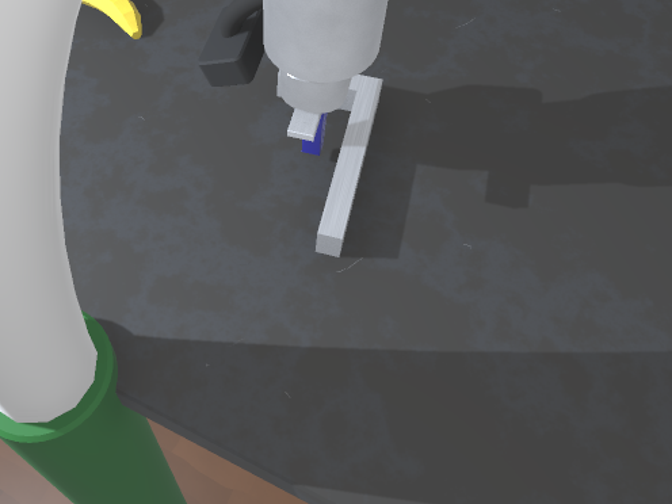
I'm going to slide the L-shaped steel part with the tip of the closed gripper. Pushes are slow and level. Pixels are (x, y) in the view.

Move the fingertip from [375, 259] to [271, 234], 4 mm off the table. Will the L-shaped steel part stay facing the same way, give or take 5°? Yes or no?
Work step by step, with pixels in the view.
In the view, it goes mostly left.
The center of mass is at [340, 137]. Projected to the push's height, it's at [339, 144].
The push's line passes below the center of mass.
Pushing left, below the center of mass, turns it clockwise.
Answer: No
